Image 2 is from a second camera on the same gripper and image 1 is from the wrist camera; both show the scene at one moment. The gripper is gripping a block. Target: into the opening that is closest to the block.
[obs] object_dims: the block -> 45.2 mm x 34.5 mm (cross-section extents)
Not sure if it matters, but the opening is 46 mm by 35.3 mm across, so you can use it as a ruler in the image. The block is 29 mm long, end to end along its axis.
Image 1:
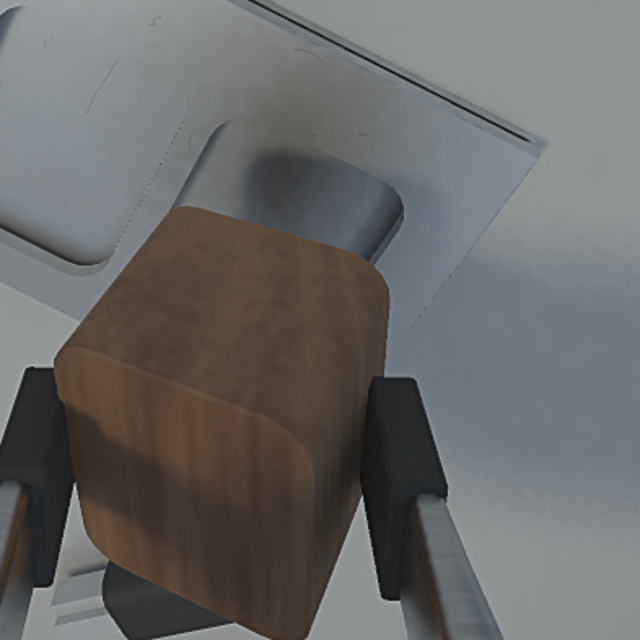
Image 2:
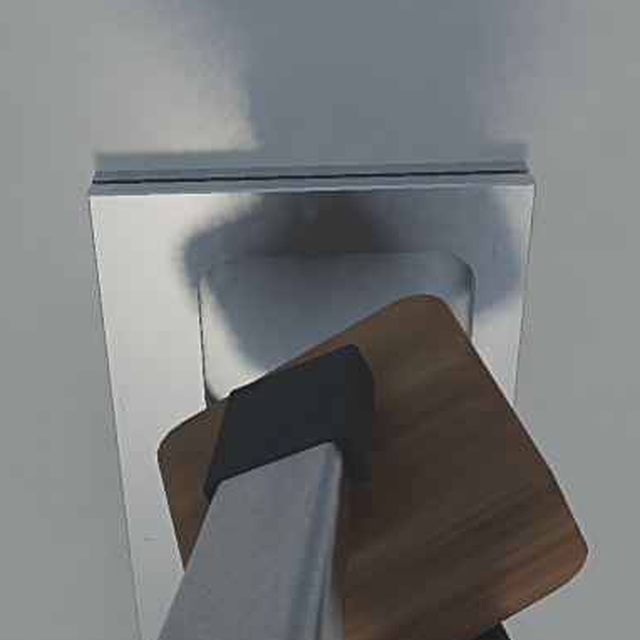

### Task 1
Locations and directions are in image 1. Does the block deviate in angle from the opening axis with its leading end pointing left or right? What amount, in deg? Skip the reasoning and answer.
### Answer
right, 16.5°
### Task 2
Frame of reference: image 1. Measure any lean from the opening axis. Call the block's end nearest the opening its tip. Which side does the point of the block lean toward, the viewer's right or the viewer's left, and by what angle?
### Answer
The viewer's right, 16.5°
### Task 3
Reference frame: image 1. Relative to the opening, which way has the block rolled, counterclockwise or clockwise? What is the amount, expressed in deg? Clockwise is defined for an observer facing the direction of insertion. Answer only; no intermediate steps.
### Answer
counterclockwise, 25.4°
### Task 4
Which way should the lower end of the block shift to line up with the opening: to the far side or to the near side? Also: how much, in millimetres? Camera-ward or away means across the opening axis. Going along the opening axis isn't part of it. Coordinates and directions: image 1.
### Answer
far side, 1 mm
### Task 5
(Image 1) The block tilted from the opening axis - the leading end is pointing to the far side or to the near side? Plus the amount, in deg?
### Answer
near side, 11.2°
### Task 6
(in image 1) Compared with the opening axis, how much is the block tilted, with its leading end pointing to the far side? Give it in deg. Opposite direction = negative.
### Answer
-11.2
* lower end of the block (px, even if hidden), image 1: [272, 341]
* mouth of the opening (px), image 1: [261, 253]
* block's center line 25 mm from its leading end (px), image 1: [196, 476]
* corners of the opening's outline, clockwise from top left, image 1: [228, 102], [420, 199], [290, 386], [119, 301]
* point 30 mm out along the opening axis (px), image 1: [241, 368]
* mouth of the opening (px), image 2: [337, 345]
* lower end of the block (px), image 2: [333, 422]
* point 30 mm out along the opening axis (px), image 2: [352, 468]
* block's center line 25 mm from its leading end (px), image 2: [399, 575]
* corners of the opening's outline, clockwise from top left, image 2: [195, 258], [478, 250], [465, 422], [207, 433]
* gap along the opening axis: 24 mm
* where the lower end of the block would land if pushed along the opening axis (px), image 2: [324, 329]
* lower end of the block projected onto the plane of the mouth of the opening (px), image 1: [284, 252]
